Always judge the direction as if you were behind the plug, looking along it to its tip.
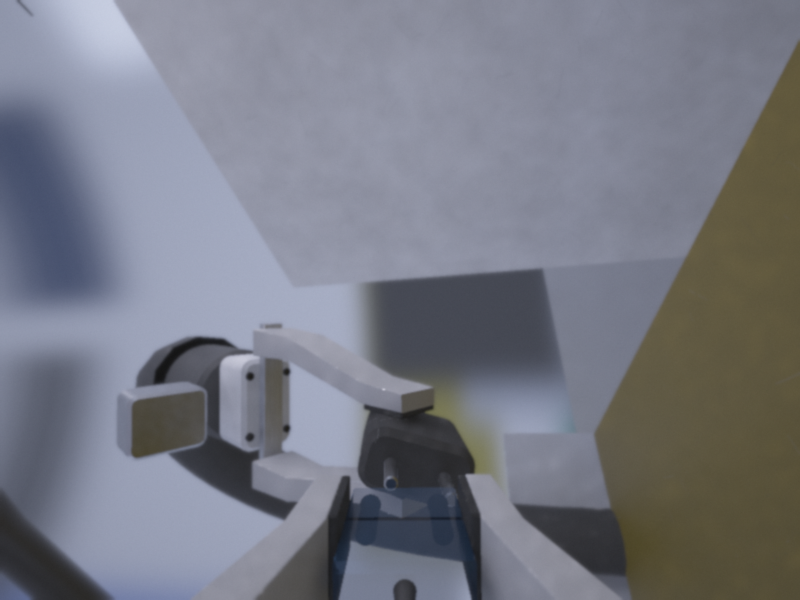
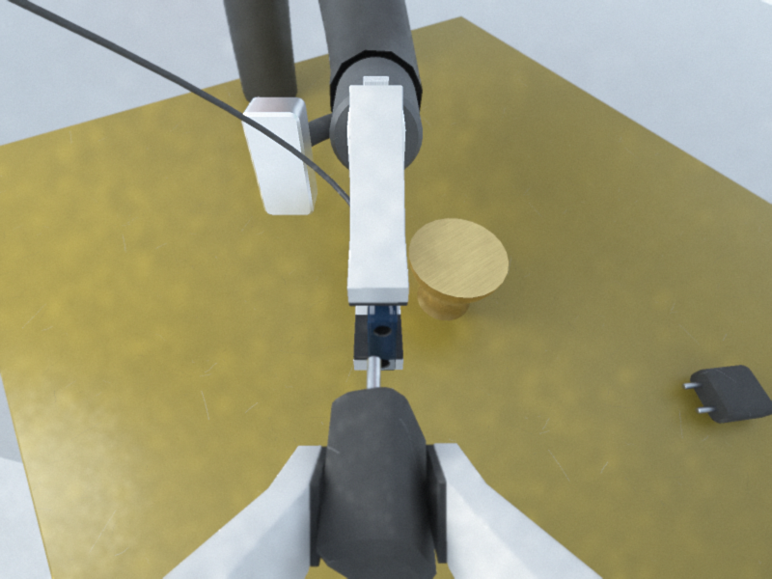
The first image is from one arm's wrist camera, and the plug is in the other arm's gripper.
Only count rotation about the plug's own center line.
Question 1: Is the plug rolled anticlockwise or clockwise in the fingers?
anticlockwise
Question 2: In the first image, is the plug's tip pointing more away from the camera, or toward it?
toward
